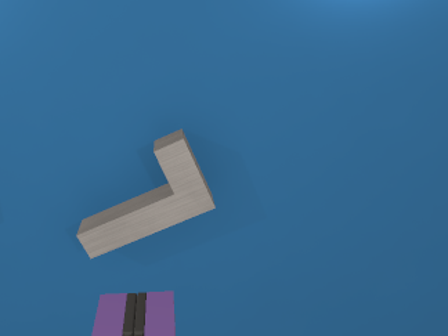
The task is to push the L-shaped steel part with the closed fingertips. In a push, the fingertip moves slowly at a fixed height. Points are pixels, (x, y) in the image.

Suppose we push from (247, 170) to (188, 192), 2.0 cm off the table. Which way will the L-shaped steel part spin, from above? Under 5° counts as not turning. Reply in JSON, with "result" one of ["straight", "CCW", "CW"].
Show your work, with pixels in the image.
In the image, it goes mostly left.
The center of mass is at (153, 201).
The push's line passes through the center of mass.
Pushing left, through the center of mass, slides it with almost no turn.
Answer: {"result": "straight"}
